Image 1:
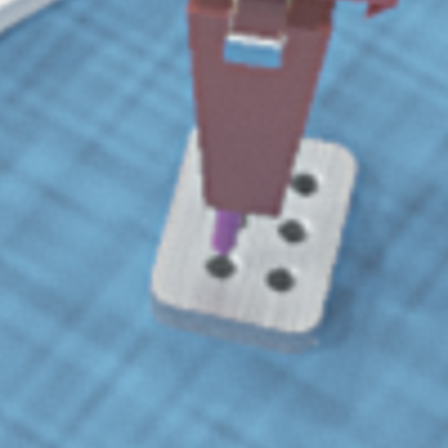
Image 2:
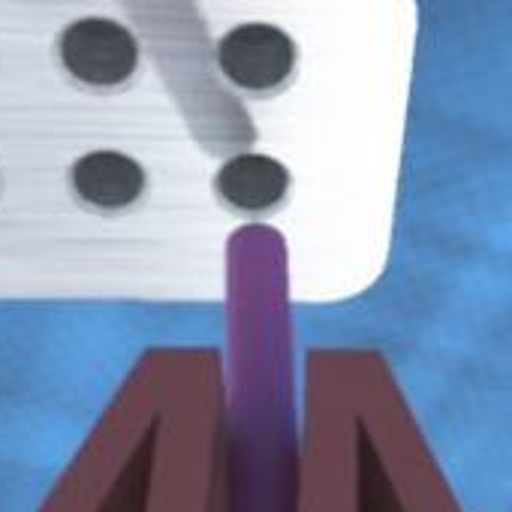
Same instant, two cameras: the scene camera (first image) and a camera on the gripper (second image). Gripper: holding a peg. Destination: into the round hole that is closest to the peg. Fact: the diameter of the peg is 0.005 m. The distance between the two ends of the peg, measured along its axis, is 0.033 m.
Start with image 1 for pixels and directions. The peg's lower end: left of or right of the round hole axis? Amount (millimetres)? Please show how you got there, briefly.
Tip at [223, 245], round hole at [221, 265]
Gap along the axis ≈ 6.7 mm
Pushed straight in, it lands at [220, 264]
Its miss has a component of 1.3 px left
Scale that way ≈ 5.27 px/mm
Offset = 1.3 / 5.27 = 0.2 mm
Answer: 0.2 mm left
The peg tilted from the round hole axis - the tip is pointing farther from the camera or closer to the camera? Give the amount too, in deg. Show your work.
Tip at [223, 245]
10 mm back along its center line: [228, 214]
If it were straight, that would be at [226, 214]
The difference has a component of 0.3 px farther from the camera
At about 4.38 px/mm, that's 0.3 / 4.38 = 0.1 mm
Its tail end leans asin(0.1 / 10) = 1° that way, so its tip points closer to the camera
Answer: 1° closer
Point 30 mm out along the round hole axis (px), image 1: [232, 173]
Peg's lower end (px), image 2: [256, 245]
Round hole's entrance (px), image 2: [253, 187]
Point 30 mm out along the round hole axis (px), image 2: [267, 471]
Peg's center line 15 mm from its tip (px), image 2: [260, 379]
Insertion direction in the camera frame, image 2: [-0.08, -0.80, 0.59]
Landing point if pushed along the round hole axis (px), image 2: [253, 189]
